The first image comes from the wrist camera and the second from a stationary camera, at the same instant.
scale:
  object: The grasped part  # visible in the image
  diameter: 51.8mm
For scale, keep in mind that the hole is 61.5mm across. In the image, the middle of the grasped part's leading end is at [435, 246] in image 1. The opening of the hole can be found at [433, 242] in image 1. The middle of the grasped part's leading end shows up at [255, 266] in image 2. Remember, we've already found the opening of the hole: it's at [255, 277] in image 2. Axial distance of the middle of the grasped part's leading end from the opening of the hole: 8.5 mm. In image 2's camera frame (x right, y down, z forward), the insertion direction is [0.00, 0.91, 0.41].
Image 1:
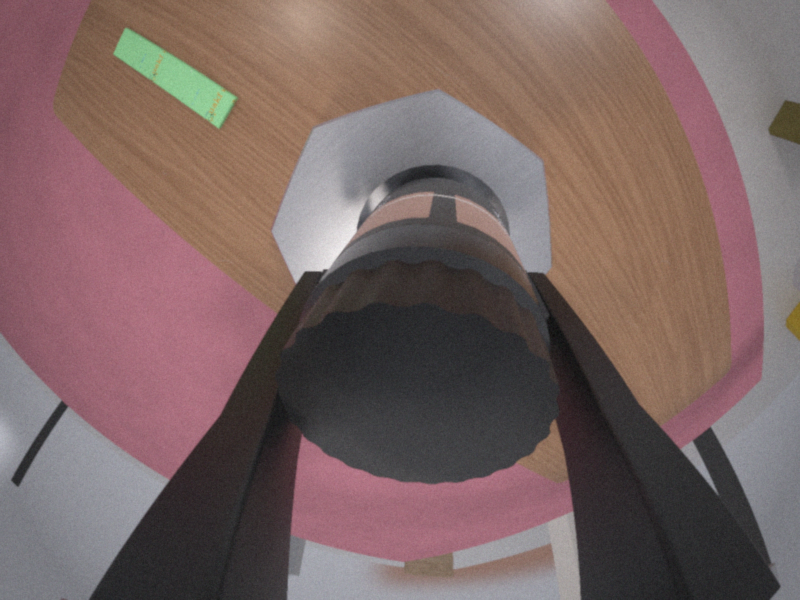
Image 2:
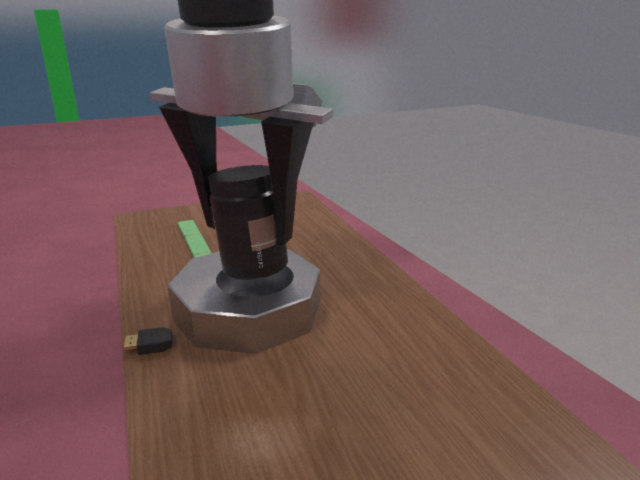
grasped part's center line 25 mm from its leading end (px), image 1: [431, 279]
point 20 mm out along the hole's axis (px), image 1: [437, 265]
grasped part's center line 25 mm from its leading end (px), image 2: [251, 237]
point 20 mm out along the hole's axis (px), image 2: [253, 254]
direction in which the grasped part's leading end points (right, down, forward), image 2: [0.09, 0.93, 0.36]
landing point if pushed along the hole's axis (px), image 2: [256, 276]
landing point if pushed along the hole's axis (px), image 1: [434, 238]

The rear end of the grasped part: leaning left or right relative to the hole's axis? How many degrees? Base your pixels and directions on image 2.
5° left

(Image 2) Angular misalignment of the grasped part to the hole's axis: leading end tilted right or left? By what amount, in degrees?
5° right

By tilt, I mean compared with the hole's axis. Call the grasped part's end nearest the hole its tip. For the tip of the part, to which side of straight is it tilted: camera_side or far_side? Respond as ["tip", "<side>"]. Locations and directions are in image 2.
["tip", "camera_side"]

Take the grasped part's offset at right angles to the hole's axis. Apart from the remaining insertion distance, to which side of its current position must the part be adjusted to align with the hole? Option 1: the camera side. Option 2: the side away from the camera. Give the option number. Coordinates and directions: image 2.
1

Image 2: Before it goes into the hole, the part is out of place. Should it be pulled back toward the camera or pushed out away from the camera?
Pulled back

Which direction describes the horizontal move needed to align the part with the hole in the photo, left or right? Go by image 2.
Left

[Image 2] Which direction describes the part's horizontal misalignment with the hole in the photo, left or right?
Right
